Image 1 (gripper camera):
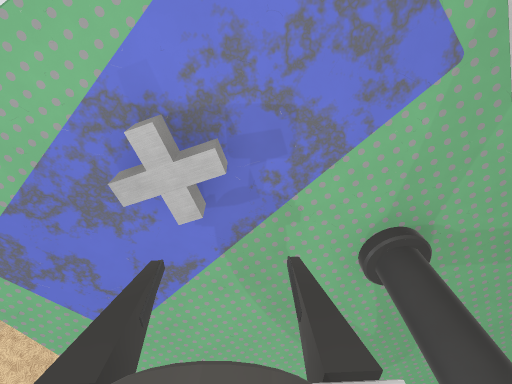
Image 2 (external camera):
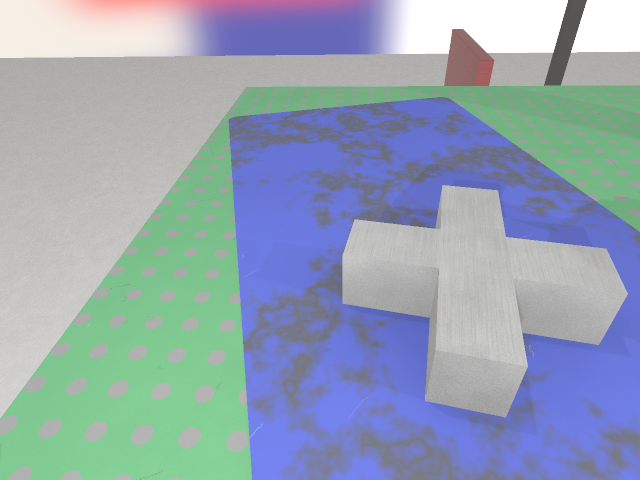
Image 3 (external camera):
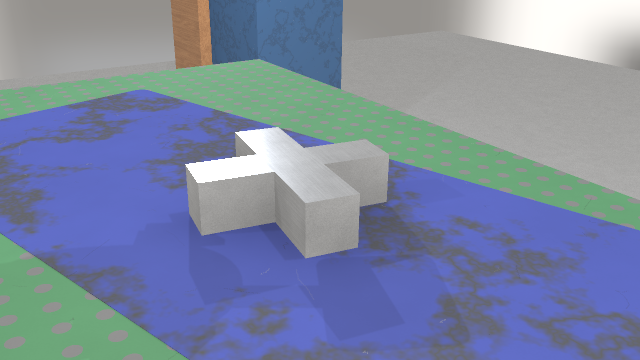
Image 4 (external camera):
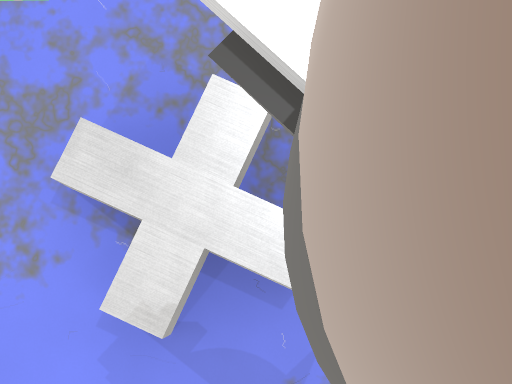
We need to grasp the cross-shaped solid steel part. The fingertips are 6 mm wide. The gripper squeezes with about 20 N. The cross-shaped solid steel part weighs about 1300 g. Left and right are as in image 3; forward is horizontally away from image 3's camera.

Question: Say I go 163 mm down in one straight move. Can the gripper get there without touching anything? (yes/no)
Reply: no
